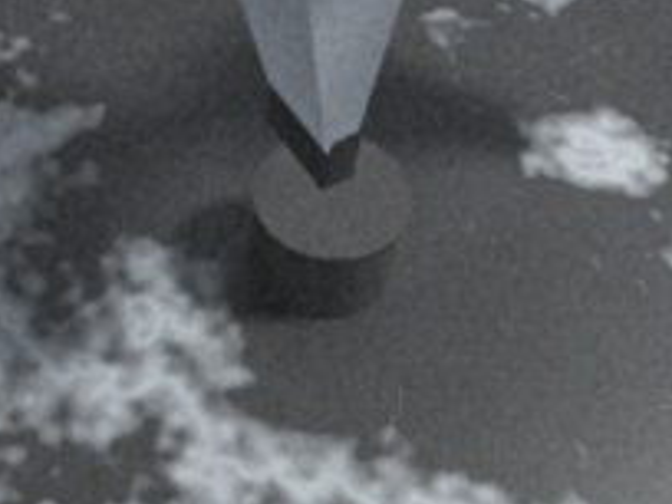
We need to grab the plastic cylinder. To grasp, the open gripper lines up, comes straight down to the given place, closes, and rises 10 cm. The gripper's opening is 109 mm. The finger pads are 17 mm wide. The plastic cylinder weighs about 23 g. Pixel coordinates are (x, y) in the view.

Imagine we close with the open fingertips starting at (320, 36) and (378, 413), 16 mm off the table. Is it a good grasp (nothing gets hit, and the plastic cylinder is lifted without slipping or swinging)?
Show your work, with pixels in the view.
Way in: clear.
The fingers overlap it by 9 mm from their tips.
Width at the pads: 35 mm
Once gripped, the pads press on it head-on.
Weight: about 23 g
Center of mass: (326, 226), 5 mm horizontally from the middle of where it's gripped
The pads can hold that.
Answer: Yes.
